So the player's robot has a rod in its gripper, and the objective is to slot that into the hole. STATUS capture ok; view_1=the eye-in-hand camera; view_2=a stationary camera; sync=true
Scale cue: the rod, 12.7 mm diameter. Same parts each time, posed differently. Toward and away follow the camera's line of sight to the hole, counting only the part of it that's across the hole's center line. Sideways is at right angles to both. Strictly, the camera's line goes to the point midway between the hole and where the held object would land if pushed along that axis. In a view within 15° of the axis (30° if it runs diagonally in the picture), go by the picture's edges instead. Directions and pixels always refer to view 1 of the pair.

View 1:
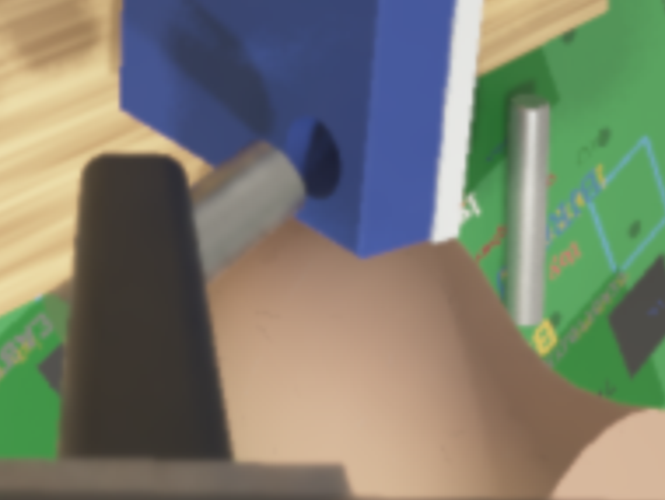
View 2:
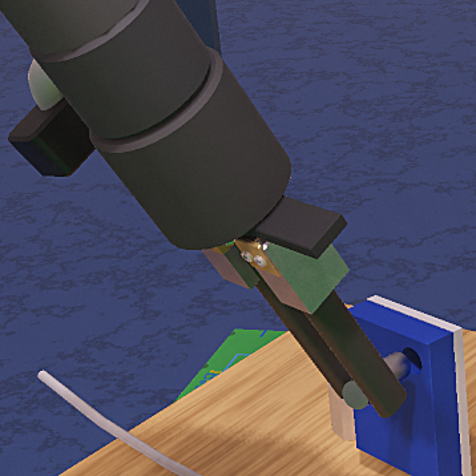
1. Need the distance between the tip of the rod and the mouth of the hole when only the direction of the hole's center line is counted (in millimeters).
9

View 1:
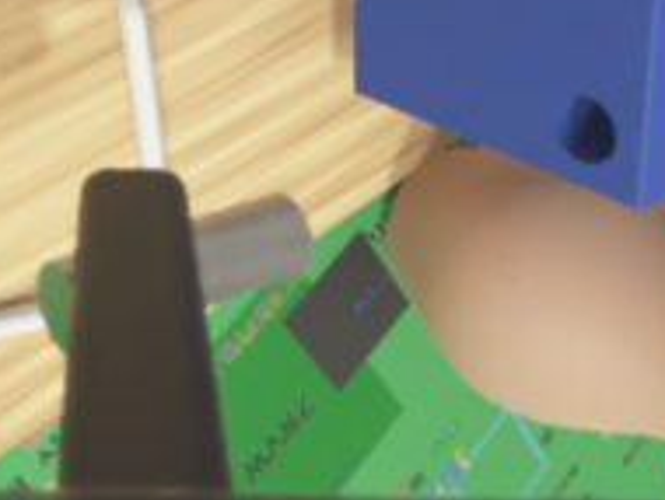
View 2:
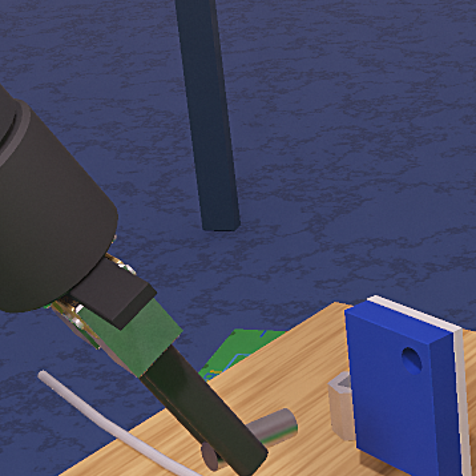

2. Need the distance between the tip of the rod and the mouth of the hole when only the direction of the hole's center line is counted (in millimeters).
70

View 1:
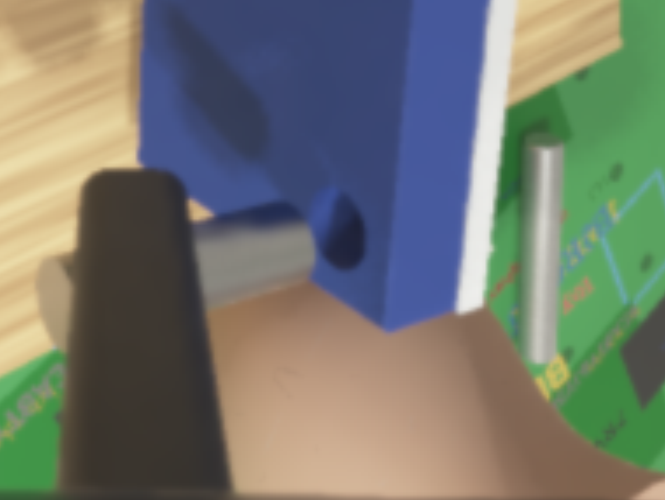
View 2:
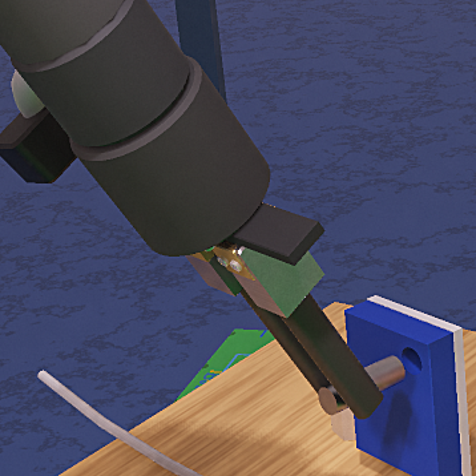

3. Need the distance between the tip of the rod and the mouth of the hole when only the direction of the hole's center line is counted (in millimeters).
10

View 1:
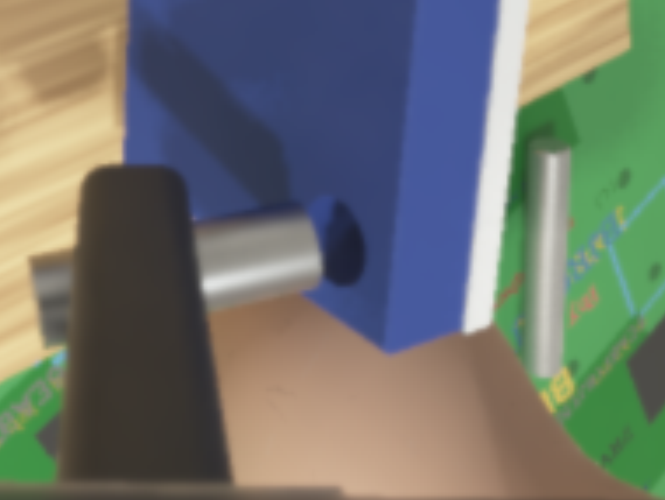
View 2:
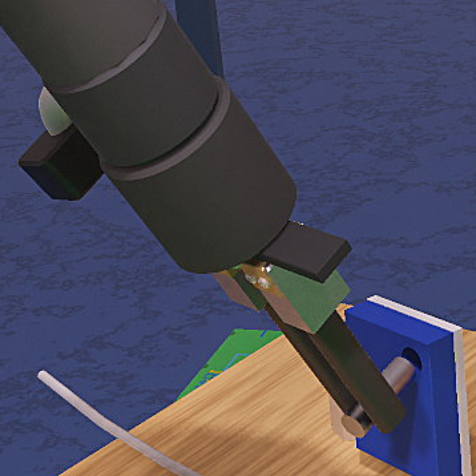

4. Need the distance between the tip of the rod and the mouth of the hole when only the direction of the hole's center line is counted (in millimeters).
4
